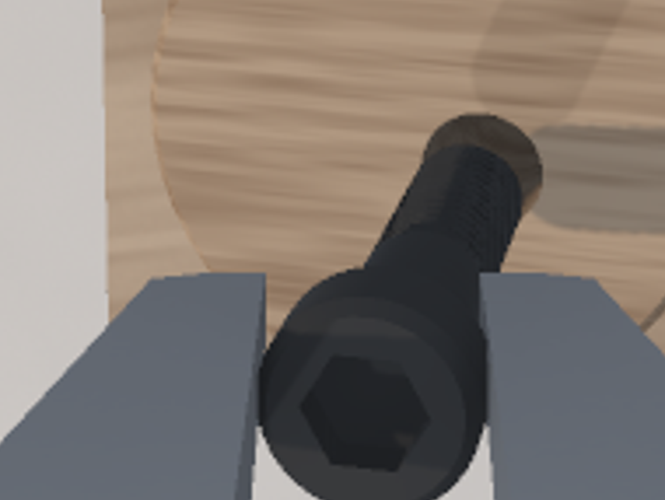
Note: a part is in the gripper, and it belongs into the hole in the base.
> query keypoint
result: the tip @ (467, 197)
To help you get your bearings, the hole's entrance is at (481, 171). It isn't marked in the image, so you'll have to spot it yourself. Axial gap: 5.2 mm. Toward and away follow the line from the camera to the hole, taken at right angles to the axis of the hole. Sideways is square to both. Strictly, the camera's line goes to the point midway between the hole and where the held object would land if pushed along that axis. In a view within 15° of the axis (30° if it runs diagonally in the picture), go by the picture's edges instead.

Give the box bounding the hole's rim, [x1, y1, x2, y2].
[421, 113, 542, 229]
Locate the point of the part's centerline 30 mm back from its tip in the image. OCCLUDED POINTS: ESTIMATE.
(382, 375)
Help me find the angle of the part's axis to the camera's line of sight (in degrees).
21°
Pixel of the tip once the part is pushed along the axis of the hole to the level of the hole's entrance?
(481, 170)
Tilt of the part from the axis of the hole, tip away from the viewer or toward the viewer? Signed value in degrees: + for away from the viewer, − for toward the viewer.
+4
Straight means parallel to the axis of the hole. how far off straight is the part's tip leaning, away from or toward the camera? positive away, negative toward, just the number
+4°
